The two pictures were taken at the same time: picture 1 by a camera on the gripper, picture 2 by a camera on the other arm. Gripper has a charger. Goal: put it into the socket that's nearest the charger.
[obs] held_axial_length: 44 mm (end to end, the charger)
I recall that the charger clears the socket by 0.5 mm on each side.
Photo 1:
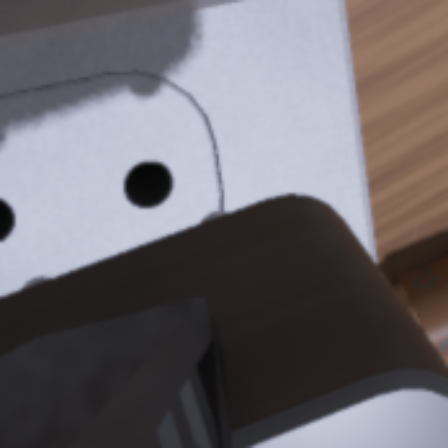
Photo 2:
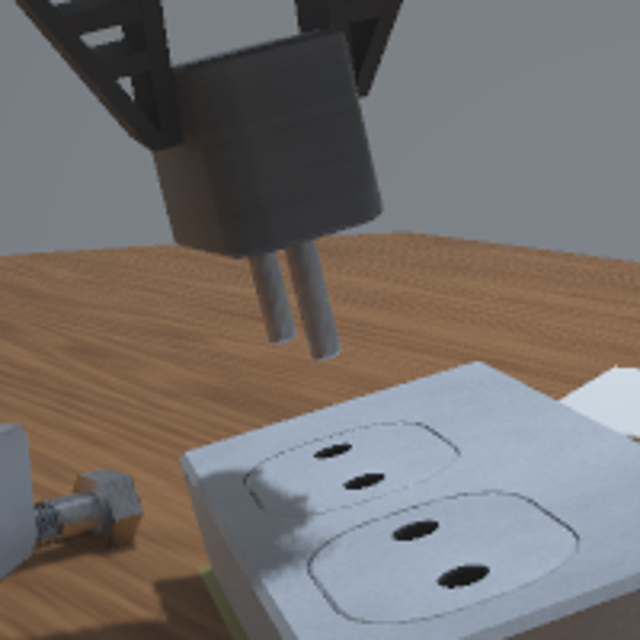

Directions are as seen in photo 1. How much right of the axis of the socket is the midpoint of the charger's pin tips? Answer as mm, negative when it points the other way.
4.9

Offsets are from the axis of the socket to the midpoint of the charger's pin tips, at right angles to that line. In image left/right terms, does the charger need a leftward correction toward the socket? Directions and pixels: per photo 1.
Yes

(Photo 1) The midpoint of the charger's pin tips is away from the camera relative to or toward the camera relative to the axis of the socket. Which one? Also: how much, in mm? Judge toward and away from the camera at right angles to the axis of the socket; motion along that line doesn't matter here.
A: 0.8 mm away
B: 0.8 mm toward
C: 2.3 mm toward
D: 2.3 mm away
B

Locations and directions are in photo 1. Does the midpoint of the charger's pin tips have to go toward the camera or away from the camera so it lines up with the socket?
away

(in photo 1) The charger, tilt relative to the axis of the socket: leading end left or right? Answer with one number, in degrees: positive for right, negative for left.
0

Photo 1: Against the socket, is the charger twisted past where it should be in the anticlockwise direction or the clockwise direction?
anticlockwise

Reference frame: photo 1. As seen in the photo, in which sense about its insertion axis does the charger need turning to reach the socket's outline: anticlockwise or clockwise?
clockwise
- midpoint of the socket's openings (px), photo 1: (69, 202)
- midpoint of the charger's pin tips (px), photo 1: (129, 260)
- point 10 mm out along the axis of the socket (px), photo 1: (77, 244)
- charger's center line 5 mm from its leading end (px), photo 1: (136, 286)
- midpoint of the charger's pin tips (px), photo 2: (304, 348)
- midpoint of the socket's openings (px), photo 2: (348, 465)
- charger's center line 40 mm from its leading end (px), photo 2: (238, 78)
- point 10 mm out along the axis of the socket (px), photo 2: (331, 401)
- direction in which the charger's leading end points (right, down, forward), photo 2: [0.18, 0.93, 0.31]
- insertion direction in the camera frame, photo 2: [0.18, 0.94, 0.30]
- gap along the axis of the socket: 17.5 mm
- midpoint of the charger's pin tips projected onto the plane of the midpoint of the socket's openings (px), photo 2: (333, 460)
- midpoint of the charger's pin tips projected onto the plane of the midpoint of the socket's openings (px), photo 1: (109, 185)

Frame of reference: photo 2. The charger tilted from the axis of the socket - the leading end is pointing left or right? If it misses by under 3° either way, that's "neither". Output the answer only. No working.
neither

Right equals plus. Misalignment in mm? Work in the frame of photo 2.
-1.8 mm

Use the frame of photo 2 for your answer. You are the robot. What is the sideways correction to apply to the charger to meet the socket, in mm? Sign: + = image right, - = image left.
+1.8 mm
